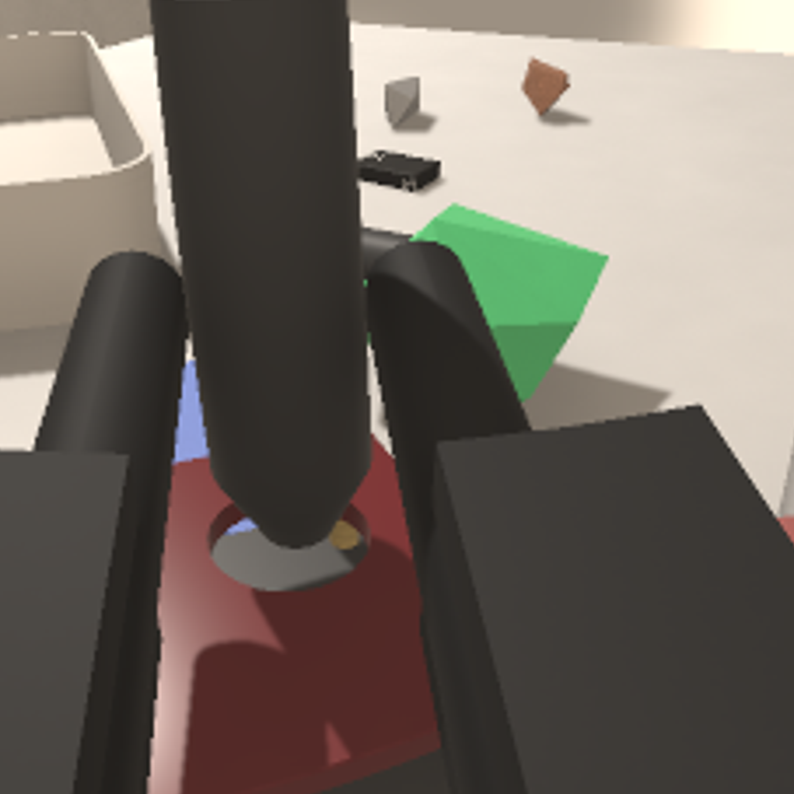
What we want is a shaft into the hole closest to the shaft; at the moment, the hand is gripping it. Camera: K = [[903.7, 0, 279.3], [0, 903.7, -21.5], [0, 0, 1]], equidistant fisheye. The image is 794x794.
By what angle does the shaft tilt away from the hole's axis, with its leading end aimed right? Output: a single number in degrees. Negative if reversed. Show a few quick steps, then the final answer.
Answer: Leading end at [297, 524]
50 mm back along its center line: [267, 206]
If it were straight, that would be at [284, 200]
The difference has a component of 17.4 px left
At about 8.73 px/mm, that's 17.4 / 8.73 = 2.0 mm
Its tail end leans asin(2.0 / 50) = 2° that way, so its leading end points right
Final answer: +2

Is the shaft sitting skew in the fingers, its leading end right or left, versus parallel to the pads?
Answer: Right
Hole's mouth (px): [288, 535]
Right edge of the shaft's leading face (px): [333, 521]
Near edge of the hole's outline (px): [291, 591]
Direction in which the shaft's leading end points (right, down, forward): [0.08, 0.98, 0.16]
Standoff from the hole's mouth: 1.6 mm
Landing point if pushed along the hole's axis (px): [298, 532]
